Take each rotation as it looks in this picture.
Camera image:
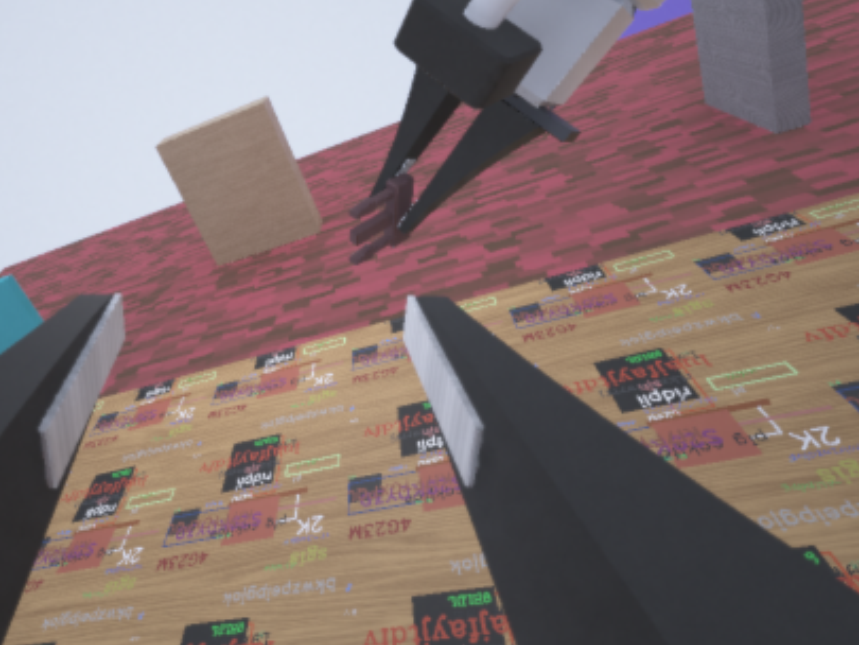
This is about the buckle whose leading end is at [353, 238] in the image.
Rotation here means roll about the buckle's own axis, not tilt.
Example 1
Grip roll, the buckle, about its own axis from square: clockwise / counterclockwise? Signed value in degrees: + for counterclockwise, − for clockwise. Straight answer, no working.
21
